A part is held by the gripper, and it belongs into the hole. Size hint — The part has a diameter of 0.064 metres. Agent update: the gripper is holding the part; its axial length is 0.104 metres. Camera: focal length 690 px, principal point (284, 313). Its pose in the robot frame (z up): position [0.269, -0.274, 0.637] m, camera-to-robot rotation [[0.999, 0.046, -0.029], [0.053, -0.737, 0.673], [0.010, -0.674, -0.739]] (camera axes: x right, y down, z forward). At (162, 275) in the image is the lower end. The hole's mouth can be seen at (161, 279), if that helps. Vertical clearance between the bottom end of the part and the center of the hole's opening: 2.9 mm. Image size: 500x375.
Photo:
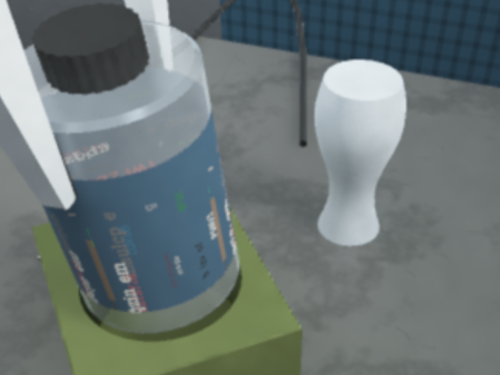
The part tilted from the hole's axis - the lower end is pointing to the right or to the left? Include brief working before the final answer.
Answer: Lower end at (162, 275)
50 mm back along its center line: (131, 176)
If it were straight, that would be at (144, 174)
The difference has a component of 13.3 px to the left
At about 2.87 px/mm, that's 13.3 / 2.87 = 4.6 mm
Its rear end leans asin(4.6 / 50) = 5° that way, so its lower end points to the right
Answer: Right

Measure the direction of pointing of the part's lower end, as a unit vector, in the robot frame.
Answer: [0.09, 0.03, -1.00]

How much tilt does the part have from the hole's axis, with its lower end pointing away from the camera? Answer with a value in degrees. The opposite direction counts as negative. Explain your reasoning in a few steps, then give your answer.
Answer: If it were straight, the part would be seen about 46° from end-on
It's seen about 46° from end-on
Its rear end leans 46 - 46 = 0°
Answer: 0

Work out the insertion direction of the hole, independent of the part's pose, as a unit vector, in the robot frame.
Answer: [0.00, 0.00, -1.00]

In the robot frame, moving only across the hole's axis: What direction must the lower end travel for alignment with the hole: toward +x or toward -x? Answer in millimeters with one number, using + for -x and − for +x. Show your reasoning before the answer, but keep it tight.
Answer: Move to the right ≈ -0.6 mm, along [0.96, 0.28, 0.00]
Move further from the camera ≈ 0.4 mm, along [-0.28, 0.96, 0.00]
x: -0.6 × 0.96 + 0.4 × -0.28 = -0.7 mm
Answer: 0.7

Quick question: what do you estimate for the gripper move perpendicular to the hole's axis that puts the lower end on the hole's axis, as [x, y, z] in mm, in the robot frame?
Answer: [-0.7, 0.2, 0.0]
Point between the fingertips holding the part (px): (115, 135)
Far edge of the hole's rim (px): (152, 228)
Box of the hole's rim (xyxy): [79, 227, 241, 341]
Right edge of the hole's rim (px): (240, 267)
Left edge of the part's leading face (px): (88, 291)
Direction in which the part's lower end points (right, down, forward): [0.08, 0.65, 0.75]
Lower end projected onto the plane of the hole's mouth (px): (162, 280)
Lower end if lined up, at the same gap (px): (160, 274)
